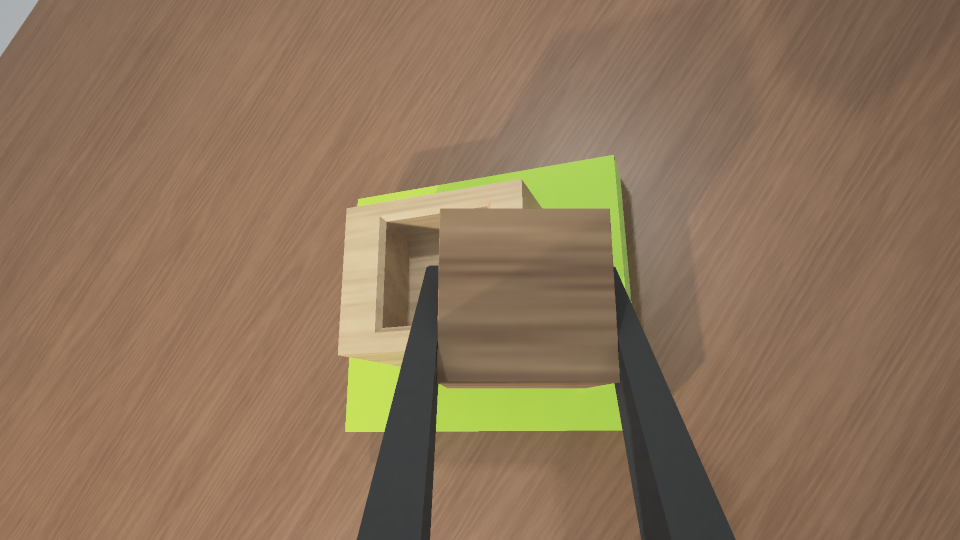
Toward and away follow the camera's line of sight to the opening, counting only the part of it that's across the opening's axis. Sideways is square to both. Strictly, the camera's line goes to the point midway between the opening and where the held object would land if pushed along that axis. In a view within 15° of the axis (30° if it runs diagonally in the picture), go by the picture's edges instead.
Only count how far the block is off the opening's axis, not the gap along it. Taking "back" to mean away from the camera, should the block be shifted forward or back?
back

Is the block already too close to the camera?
Yes

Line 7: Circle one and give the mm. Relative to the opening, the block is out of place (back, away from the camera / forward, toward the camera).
Forward, toward the camera, 44.5 mm

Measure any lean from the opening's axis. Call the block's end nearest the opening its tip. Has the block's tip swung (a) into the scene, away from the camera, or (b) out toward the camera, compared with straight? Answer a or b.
a

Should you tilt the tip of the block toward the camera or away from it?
toward

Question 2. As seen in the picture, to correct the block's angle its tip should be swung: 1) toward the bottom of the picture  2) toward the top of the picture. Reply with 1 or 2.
2

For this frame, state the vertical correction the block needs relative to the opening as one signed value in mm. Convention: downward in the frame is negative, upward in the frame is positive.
+1.2 mm

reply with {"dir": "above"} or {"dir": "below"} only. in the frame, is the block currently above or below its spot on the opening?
{"dir": "below"}

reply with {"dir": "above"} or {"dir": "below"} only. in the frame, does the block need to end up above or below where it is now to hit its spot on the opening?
{"dir": "above"}
